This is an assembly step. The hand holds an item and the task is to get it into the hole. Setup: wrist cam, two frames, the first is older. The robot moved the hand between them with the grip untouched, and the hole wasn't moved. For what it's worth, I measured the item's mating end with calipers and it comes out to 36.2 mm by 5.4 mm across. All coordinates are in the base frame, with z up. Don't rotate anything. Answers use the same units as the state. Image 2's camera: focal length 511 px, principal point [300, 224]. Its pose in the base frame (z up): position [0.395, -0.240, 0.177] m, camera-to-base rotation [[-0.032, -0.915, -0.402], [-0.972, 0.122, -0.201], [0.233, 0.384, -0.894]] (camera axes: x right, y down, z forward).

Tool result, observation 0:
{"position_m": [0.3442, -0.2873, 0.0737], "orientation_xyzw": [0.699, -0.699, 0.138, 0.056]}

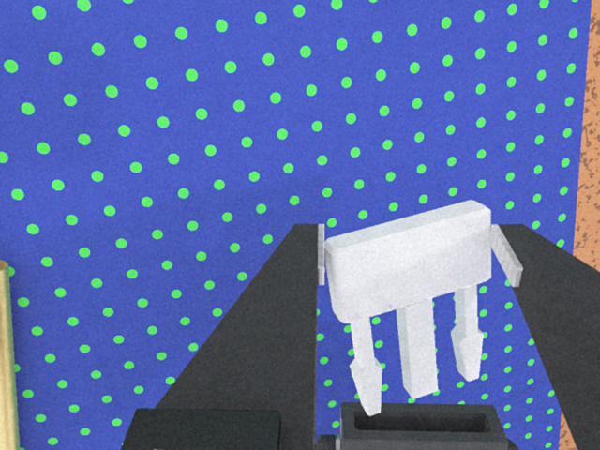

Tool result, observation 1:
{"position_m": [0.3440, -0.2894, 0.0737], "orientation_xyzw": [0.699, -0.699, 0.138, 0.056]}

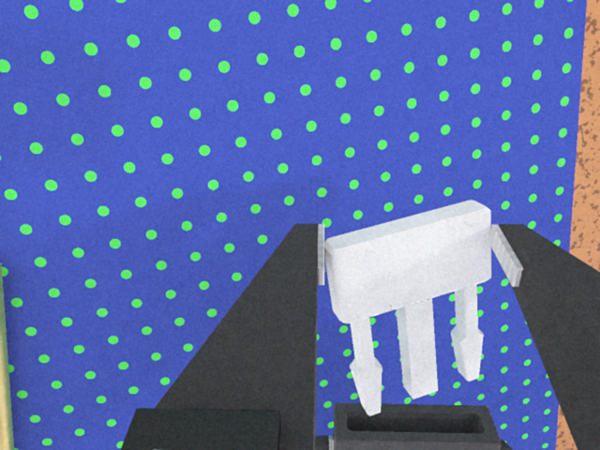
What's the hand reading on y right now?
-0.2894
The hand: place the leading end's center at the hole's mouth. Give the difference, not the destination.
[-0.0126, 0.0004, -0.0014]
